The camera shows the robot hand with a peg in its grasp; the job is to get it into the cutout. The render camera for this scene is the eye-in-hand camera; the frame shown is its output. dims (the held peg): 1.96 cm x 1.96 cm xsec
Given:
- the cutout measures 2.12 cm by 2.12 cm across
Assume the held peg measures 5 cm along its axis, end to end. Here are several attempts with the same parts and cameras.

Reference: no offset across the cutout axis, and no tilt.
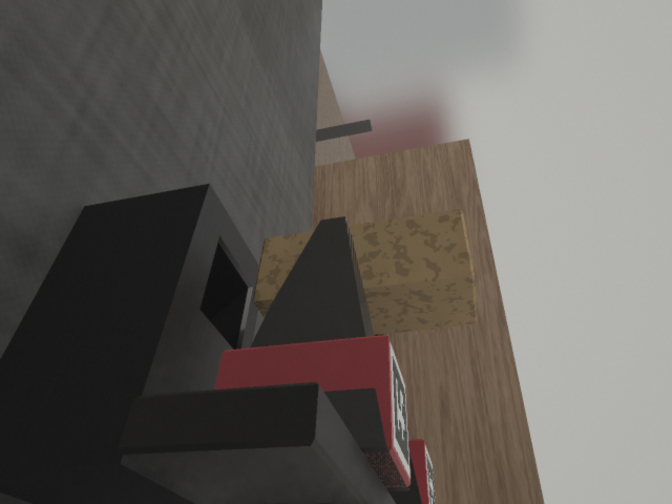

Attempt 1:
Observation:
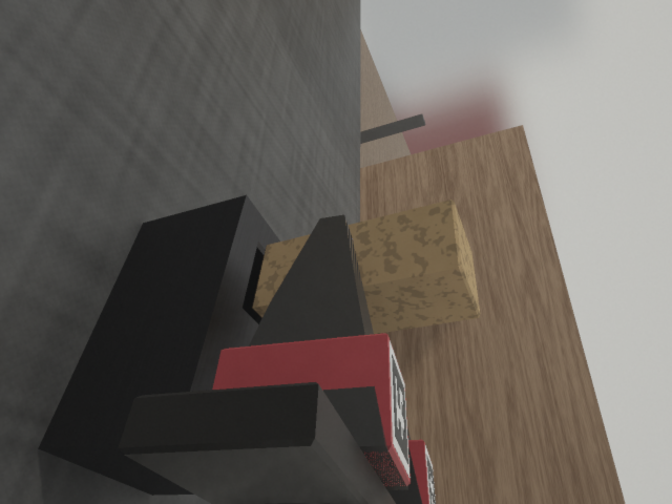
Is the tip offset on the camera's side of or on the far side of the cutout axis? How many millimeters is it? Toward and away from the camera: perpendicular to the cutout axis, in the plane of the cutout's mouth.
Camera's side, 10.6 mm

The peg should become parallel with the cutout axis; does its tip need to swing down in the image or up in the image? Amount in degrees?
Up, 1°

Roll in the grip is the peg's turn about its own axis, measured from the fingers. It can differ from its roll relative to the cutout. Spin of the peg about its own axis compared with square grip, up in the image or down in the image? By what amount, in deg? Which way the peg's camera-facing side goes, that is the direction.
0°

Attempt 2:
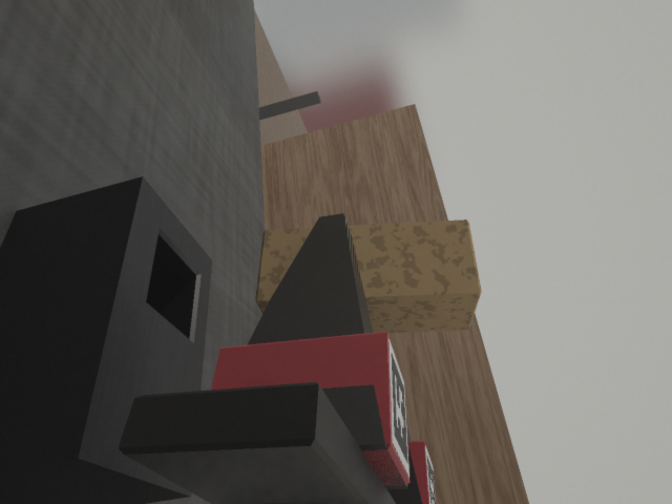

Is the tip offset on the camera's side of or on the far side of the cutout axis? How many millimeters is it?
Camera's side, 3.5 mm

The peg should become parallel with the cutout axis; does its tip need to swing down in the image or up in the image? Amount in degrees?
Down, 10°

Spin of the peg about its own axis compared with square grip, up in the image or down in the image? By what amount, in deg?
Down, 7°

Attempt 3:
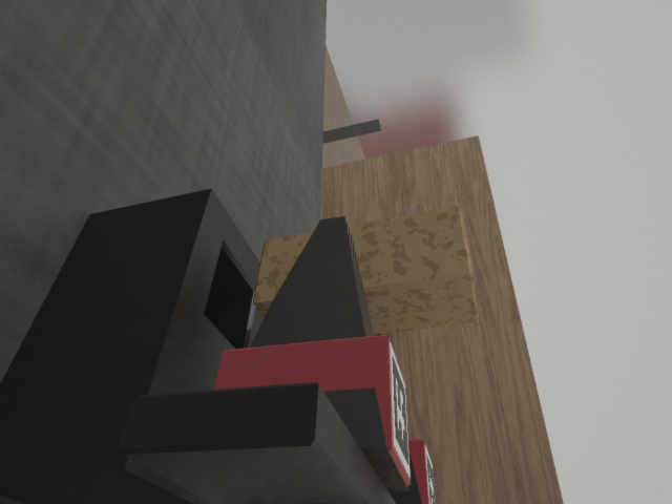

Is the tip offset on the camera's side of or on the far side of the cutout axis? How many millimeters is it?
Far side, 0.2 mm

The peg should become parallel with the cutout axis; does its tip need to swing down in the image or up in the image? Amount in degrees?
0°

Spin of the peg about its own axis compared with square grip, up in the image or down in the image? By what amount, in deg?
0°

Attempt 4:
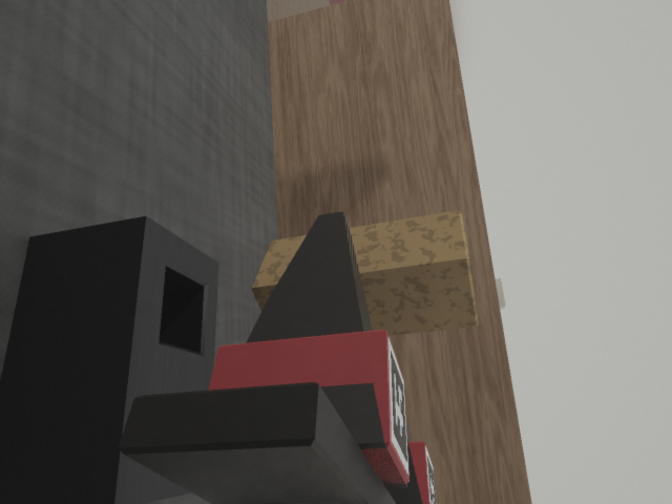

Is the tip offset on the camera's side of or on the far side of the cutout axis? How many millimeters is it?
Camera's side, 7.3 mm

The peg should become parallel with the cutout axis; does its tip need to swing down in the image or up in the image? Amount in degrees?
0°

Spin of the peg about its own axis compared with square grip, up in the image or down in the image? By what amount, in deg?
Up, 15°

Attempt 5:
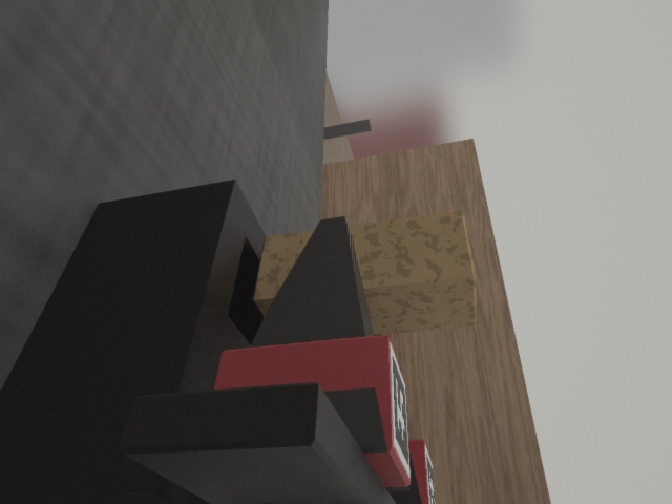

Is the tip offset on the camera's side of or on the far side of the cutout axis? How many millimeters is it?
Far side, 6.1 mm

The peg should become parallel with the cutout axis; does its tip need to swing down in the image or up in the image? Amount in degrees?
Down, 1°

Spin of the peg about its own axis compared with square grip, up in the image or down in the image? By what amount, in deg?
0°

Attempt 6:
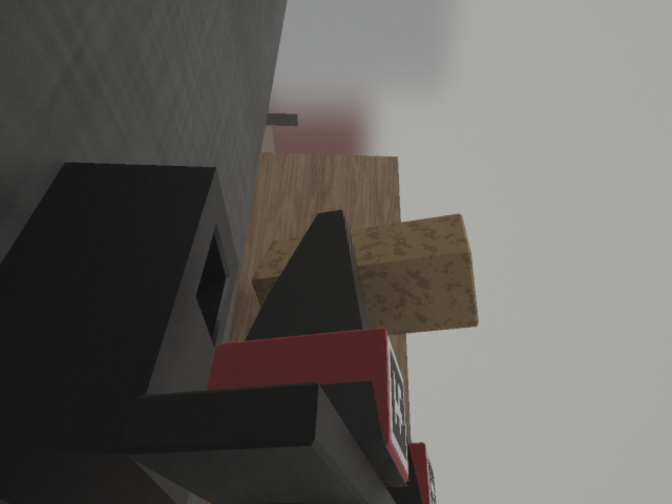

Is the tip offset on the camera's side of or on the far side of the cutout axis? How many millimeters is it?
Far side, 1.6 mm

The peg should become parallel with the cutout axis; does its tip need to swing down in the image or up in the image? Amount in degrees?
Up, 9°

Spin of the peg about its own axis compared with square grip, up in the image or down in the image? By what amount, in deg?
Up, 21°

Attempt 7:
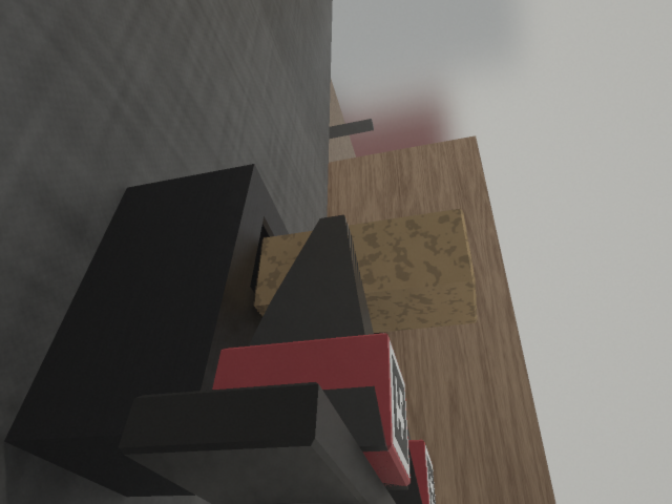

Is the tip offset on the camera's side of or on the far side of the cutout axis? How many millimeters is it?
Camera's side, 3.1 mm

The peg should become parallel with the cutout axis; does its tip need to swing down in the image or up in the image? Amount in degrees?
0°

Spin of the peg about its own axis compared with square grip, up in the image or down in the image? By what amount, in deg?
Down, 5°
